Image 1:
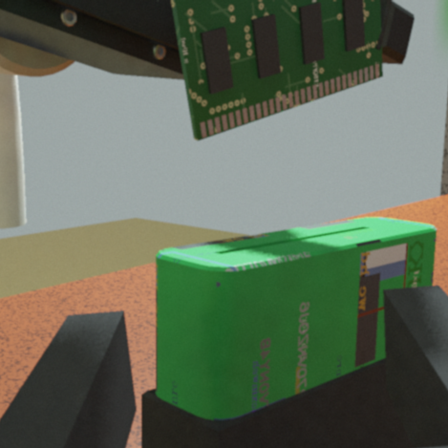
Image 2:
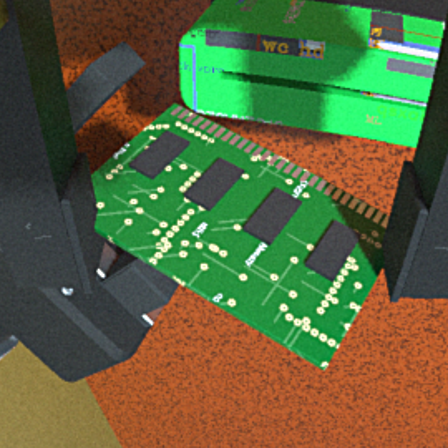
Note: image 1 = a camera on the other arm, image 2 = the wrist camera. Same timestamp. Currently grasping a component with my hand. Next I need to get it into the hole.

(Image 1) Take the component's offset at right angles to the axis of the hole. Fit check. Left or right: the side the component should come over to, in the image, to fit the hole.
Right
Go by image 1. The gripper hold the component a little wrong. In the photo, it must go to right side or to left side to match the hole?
Right side
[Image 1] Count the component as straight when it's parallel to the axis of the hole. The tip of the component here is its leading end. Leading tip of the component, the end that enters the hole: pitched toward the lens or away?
Away
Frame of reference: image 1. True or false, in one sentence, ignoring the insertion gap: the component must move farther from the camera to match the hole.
True, it must move farther from the camera.
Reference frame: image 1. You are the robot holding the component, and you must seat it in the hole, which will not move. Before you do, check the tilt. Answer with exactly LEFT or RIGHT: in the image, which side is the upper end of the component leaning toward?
LEFT
